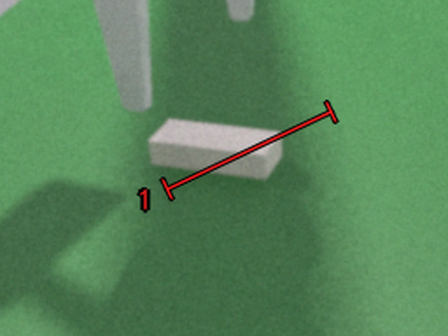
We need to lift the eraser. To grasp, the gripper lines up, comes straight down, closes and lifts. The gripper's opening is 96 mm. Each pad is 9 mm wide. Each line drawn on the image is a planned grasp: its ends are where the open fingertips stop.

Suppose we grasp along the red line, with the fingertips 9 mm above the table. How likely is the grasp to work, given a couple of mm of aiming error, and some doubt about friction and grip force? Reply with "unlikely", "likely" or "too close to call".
unlikely
